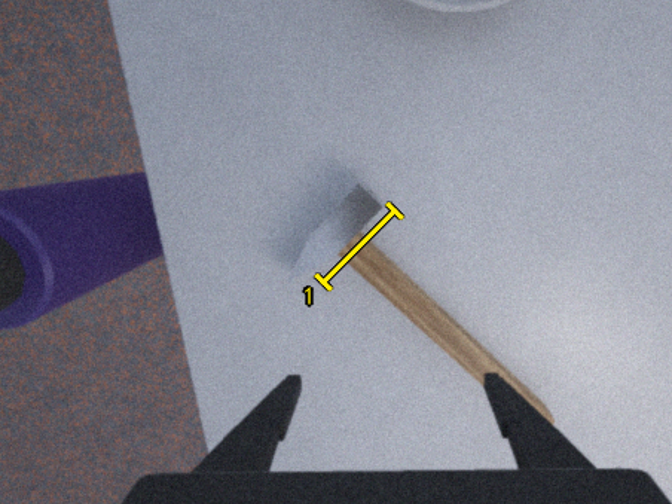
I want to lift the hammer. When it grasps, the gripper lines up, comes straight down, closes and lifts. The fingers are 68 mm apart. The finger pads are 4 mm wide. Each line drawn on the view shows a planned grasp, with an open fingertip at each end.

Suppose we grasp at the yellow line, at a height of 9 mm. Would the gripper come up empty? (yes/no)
no
